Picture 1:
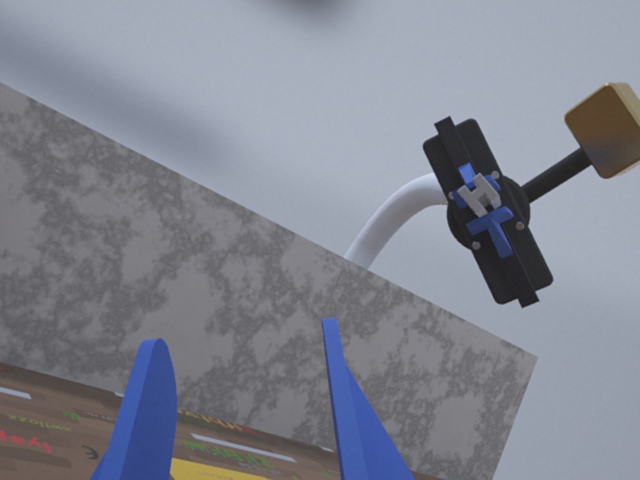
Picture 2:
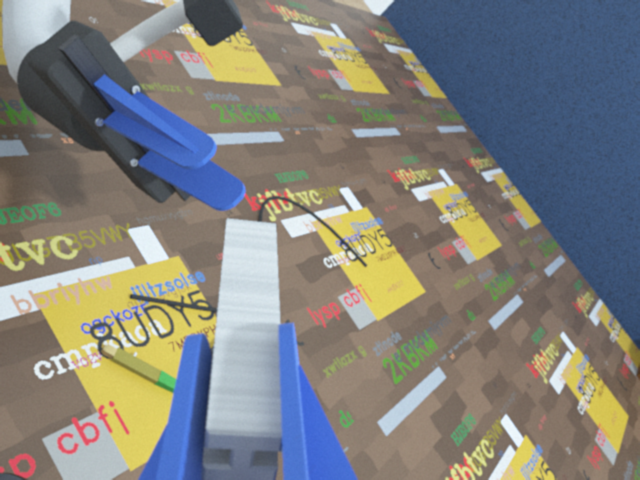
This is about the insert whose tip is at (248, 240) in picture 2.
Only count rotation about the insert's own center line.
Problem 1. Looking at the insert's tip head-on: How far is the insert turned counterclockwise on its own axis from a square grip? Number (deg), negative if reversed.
14

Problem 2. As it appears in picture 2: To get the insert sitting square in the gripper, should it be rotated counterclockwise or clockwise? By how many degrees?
Counterclockwise, 14°

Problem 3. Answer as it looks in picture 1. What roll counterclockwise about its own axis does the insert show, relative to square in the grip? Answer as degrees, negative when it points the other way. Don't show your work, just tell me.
14
